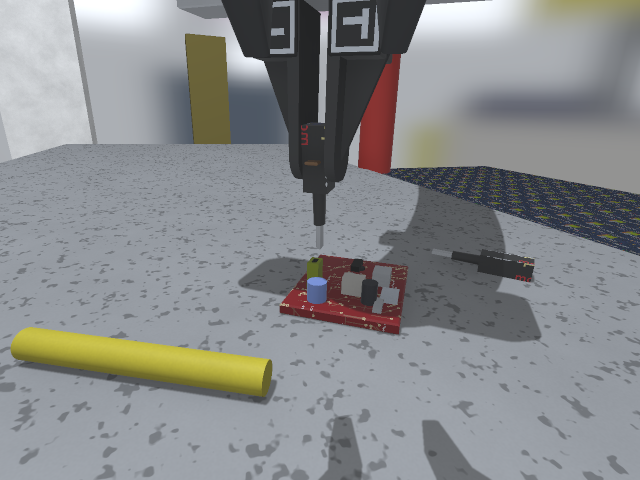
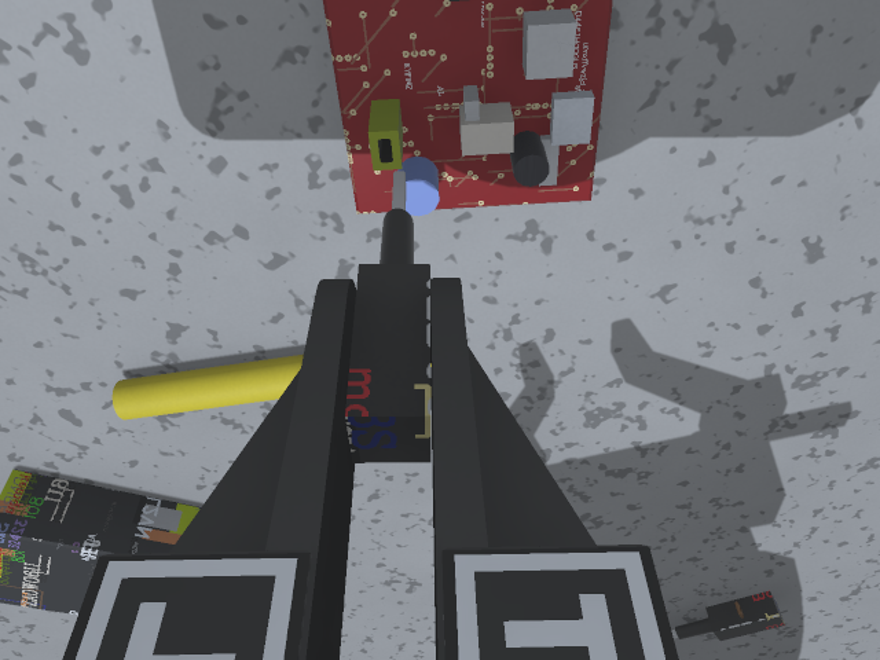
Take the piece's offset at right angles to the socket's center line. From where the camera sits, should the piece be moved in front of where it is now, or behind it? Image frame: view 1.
behind
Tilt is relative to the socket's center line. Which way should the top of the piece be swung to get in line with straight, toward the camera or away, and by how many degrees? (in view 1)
Away from the camera, 5°
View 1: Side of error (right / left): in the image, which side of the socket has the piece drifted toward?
Right
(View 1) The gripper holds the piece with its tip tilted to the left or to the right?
The tip is tilted to the right.
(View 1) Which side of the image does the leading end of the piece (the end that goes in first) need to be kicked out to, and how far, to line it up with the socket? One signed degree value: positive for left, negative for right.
2°
